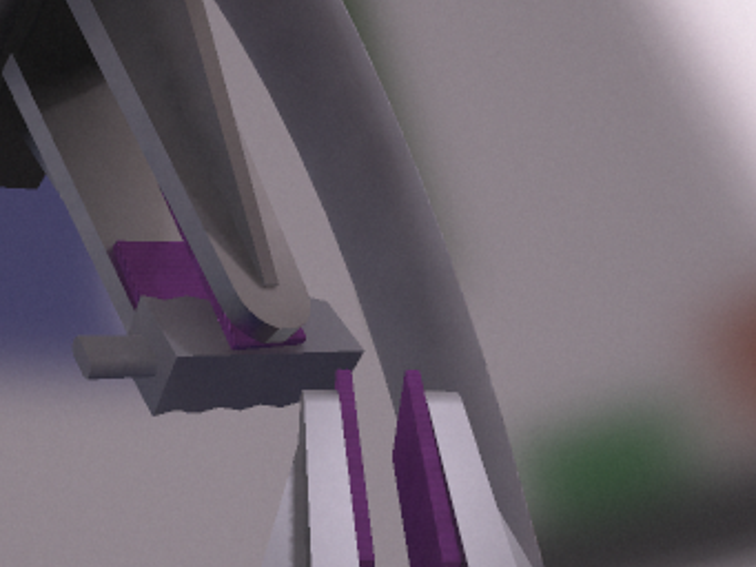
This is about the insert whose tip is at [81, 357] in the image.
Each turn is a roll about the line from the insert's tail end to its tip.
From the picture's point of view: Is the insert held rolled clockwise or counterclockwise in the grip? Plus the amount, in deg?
Counterclockwise, 18°
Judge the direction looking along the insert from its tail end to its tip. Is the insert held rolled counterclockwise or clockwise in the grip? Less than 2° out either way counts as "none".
Clockwise
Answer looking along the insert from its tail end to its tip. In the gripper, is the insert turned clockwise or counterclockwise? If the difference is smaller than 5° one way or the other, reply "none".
Clockwise
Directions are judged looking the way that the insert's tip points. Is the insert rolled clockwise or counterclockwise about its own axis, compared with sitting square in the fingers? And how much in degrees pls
Clockwise, 18°
